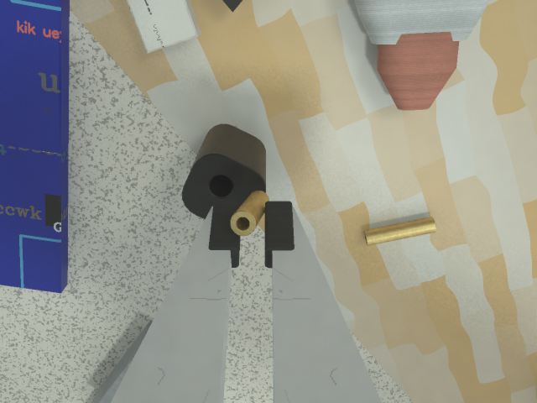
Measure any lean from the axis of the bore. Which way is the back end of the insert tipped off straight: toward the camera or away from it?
The back end is tipped toward the camera.
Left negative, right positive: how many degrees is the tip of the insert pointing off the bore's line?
9°
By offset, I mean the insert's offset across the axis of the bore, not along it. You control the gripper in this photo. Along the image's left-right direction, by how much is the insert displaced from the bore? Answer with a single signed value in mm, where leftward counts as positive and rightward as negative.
-12.0 mm
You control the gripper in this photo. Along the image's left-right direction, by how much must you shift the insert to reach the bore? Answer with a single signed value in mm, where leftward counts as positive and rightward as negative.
+12.0 mm
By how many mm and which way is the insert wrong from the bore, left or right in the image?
12.0 mm right
